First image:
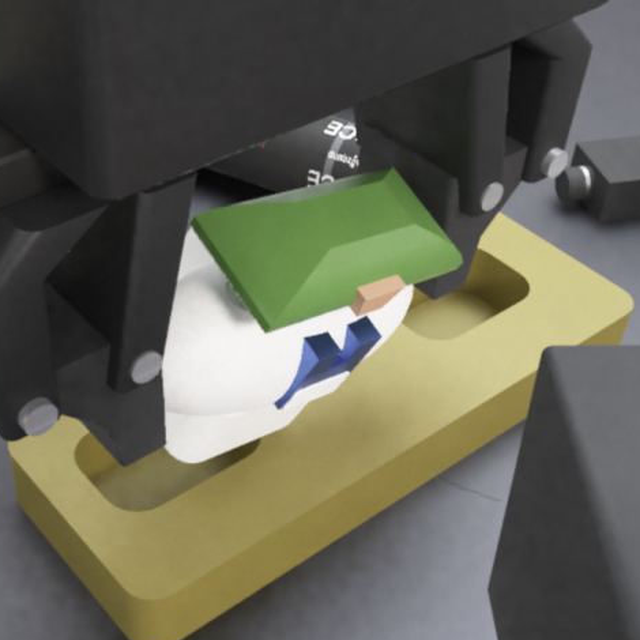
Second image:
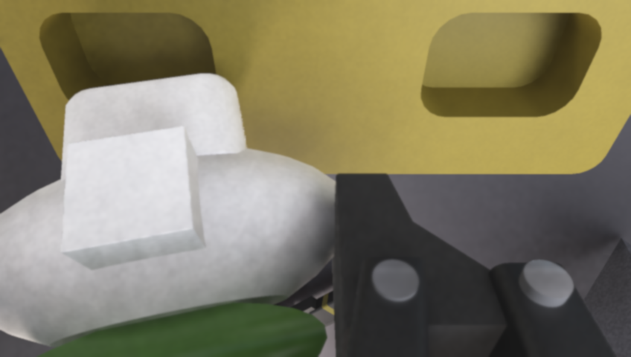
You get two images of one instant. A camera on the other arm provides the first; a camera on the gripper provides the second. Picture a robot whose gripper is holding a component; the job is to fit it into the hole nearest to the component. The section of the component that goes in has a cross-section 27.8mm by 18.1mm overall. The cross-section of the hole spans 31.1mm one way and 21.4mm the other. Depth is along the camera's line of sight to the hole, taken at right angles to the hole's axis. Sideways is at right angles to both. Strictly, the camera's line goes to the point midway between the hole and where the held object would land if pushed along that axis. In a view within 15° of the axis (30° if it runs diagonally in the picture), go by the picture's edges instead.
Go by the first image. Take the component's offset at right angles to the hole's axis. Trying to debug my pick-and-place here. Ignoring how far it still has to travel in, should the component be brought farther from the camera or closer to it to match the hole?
Closer
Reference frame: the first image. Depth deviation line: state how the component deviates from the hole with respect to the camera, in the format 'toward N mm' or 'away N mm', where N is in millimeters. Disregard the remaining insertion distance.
away 0.7 mm
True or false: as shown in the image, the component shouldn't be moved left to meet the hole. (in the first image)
False
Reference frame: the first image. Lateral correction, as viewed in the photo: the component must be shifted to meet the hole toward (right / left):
Left
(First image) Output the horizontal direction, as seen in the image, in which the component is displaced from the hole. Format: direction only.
right
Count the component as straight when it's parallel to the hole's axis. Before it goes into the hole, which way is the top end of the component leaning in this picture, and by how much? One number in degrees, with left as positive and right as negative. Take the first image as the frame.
-23°
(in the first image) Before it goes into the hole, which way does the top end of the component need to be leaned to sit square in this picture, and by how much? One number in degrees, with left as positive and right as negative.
23°
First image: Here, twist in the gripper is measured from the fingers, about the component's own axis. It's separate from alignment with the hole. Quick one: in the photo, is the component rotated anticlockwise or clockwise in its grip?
It's rotated clockwise in its grip.
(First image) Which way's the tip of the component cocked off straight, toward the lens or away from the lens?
Away
